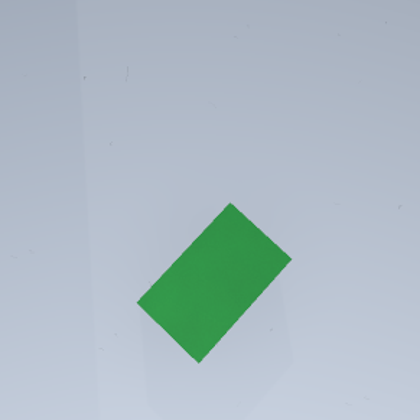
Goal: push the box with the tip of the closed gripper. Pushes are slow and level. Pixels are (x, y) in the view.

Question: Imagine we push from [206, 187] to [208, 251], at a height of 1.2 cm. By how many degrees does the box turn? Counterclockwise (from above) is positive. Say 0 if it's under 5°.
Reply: -13
